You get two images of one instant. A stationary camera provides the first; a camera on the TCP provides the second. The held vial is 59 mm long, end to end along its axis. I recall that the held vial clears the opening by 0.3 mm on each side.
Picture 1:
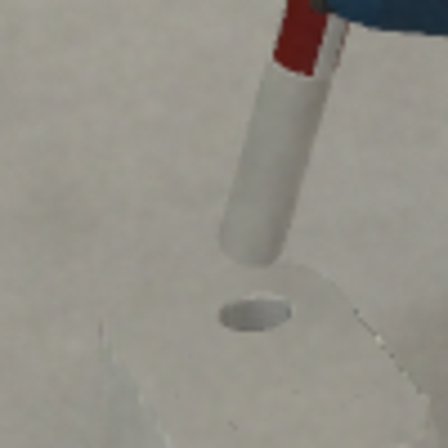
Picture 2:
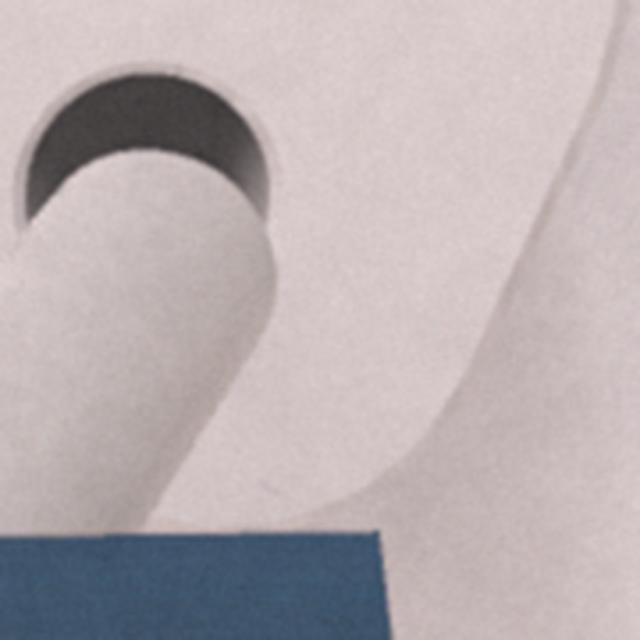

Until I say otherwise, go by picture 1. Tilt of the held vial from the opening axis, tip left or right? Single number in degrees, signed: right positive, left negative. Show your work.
Tip at (249, 249)
30 mm back along its center line: (304, 54)
If it were straight, that would be at (226, 35)
The difference has a component of 75.5 px right
At about 8.09 px/mm, that's 75.5 / 8.09 = 9.3 mm
Its rear end leans asin(9.3 / 30) = 18° that way, so its tip points left
Final answer: -18
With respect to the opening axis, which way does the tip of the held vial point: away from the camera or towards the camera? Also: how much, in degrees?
Away, 9 degrees
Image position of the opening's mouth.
(255, 312)
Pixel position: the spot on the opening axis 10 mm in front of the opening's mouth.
(248, 244)
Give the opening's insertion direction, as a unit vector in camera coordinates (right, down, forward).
[0.06, 0.92, 0.39]
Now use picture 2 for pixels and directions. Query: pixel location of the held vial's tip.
(163, 259)
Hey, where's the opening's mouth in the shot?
(148, 198)
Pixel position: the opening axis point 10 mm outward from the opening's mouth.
(157, 260)
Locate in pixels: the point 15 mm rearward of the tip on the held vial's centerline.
(31, 443)
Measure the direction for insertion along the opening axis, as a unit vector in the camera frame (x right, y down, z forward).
[0.01, -0.37, 0.93]
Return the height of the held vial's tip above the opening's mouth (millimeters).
9.1 mm
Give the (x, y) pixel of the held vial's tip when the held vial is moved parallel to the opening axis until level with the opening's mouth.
(154, 203)
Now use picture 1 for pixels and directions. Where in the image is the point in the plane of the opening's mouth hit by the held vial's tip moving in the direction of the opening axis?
(255, 311)
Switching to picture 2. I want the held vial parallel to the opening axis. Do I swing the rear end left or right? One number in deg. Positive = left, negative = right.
-17
